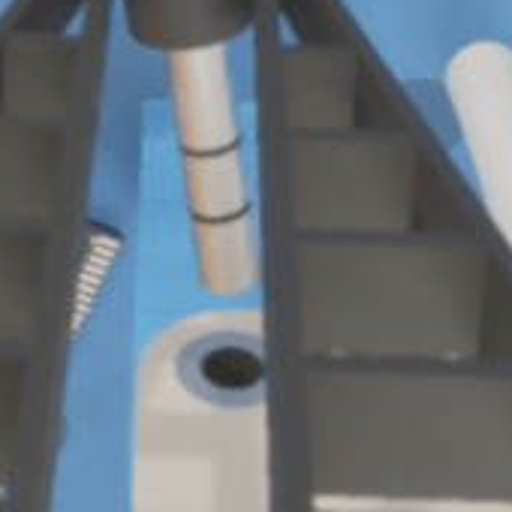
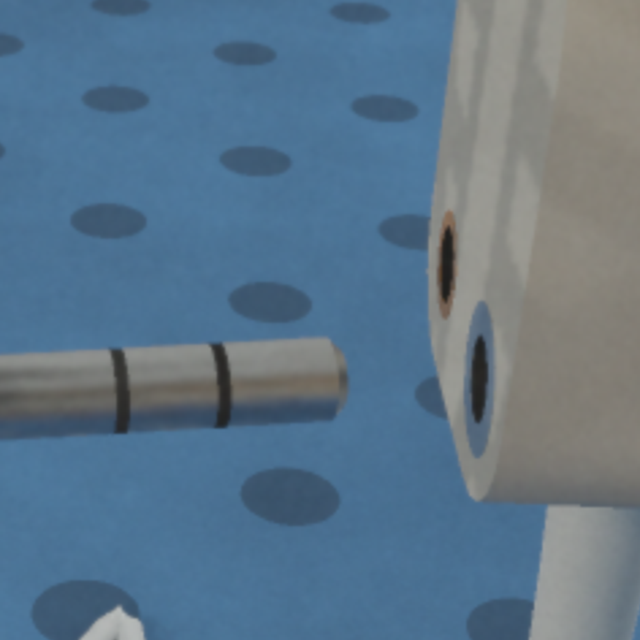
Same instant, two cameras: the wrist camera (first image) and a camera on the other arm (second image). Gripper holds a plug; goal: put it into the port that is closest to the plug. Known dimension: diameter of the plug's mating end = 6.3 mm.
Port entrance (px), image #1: (232, 368)
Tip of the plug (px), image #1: (230, 282)
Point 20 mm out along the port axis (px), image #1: (242, 201)
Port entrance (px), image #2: (479, 379)
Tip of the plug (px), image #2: (340, 378)
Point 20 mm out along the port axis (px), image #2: (213, 368)
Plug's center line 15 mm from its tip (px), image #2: (143, 389)
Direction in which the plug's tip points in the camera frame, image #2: [0.99, -0.05, 0.12]
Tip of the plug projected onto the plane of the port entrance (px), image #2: (480, 384)
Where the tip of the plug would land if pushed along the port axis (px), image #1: (225, 368)

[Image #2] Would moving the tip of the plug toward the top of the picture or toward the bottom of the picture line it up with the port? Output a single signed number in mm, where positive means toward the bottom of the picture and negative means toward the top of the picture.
0

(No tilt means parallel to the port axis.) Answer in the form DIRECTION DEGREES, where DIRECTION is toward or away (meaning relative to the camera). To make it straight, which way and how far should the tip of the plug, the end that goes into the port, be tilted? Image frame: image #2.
toward 8

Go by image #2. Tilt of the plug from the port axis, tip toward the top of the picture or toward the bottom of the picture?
Up

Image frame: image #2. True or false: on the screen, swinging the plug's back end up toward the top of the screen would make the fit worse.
False

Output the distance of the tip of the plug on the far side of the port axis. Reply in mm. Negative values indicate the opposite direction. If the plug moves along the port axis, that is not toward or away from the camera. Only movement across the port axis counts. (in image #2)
-1

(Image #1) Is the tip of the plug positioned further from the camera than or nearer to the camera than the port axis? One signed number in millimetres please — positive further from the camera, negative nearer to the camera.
0
